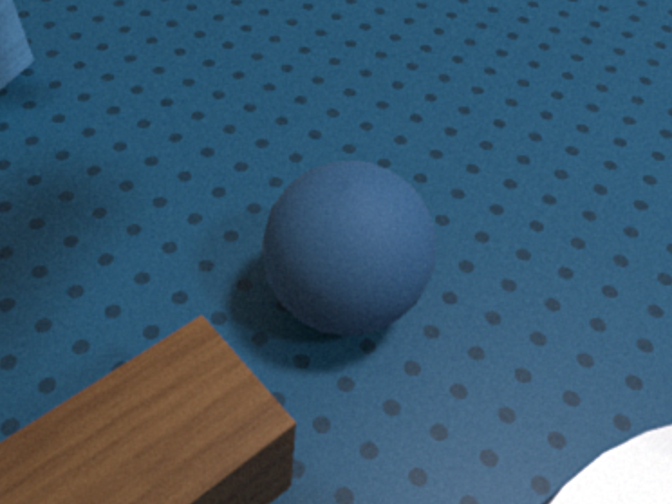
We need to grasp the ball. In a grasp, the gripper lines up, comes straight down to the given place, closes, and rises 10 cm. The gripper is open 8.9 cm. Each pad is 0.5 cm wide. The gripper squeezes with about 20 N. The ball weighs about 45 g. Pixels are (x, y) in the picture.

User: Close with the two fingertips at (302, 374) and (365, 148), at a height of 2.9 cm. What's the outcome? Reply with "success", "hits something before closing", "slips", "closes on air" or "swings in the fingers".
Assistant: success
